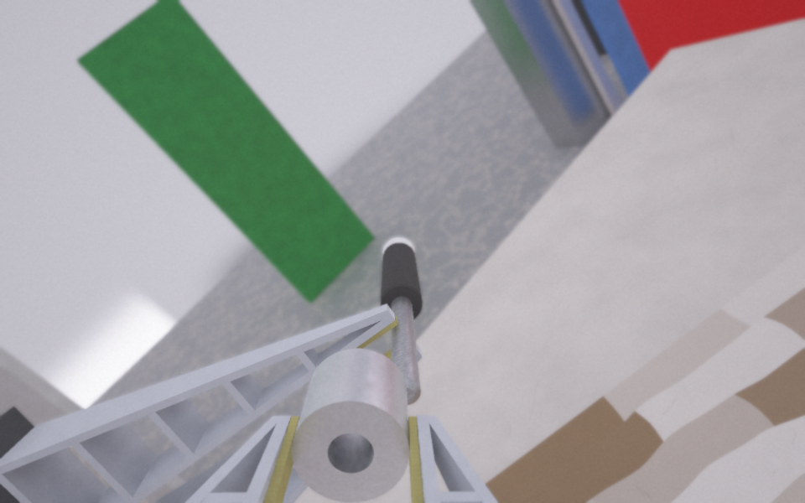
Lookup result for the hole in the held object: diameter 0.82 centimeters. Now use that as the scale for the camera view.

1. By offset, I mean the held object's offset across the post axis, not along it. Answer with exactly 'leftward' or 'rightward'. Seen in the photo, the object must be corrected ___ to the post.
rightward

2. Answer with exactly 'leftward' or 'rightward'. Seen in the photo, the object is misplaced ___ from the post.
leftward

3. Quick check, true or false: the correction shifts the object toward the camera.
False
